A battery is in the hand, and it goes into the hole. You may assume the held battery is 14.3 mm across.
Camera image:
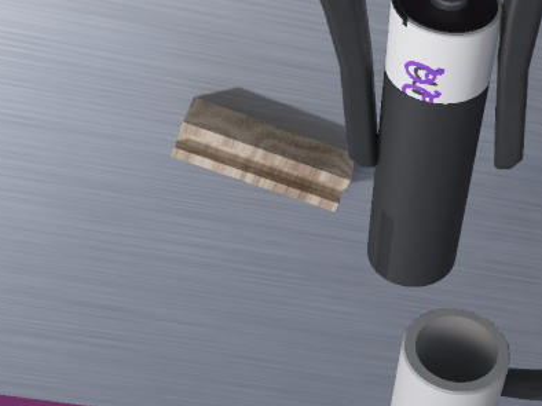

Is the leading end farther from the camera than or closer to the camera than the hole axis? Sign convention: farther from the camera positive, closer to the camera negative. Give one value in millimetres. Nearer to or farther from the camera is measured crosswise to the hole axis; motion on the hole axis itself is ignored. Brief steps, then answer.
Leading end at [411, 253], hole at [456, 348]
Gap along the axis ≈ 23.1 mm
Pushed straight in, it lands at [395, 345]
Its miss has a component of 9.3 px closer to the camera
Scale that way ≈ 4.46 px/mm
Offset = 9.3 / 4.46 = 2.1 mm
Answer: -2.1
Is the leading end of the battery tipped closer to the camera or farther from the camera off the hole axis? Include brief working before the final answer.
Leading end at [411, 253]
30 mm back along its center line: [431, 116]
If it were straight, that would be at [437, 105]
The difference has a component of 11.3 px closer to the camera
At about 4.24 px/mm, that's 11.3 / 4.24 = 2.7 mm
Its back end leans asin(2.7 / 30) = 5° that way, so its leading end points farther from the camera
Answer: Farther
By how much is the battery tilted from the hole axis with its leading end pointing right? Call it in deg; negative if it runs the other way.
+1
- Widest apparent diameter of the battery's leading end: 89 px
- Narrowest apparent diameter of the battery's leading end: 68 px
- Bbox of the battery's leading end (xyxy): [367, 219, 455, 288]
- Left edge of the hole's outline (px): [415, 340]
